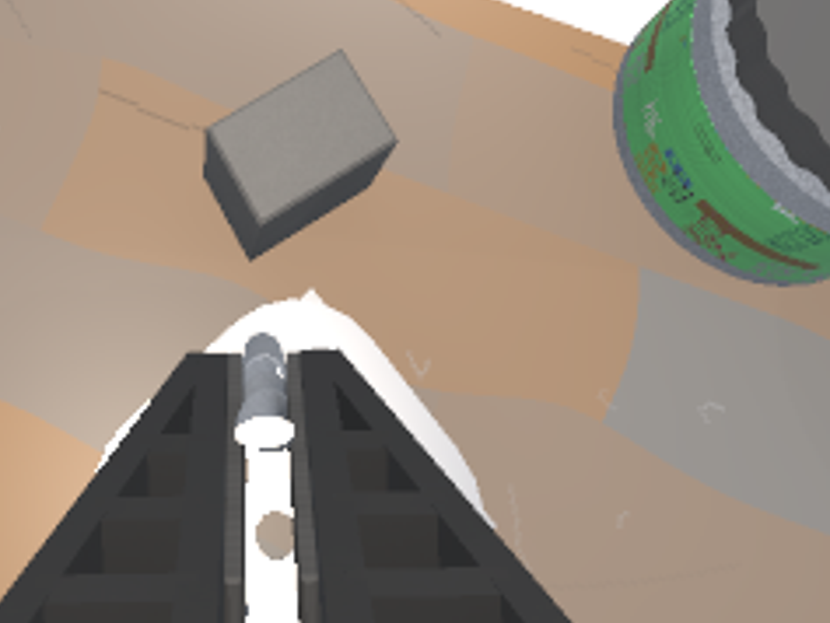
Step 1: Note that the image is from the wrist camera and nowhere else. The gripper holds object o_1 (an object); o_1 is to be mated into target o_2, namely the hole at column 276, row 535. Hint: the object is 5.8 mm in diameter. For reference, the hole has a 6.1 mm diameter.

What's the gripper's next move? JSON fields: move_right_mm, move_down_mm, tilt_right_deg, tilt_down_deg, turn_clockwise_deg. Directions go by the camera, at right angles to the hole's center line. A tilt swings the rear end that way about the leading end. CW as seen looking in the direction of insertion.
{"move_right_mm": 2.0, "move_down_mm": 22.2, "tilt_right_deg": 3, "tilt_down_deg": -9, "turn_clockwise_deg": 0}
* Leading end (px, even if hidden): (262, 354)
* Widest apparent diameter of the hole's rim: 50 px
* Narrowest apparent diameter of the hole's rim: 42 px
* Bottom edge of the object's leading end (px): (263, 372)
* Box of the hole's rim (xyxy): [255, 510, 297, 560]
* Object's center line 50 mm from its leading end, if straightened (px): (283, 322)
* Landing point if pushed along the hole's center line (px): (259, 360)
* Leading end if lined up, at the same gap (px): (281, 539)
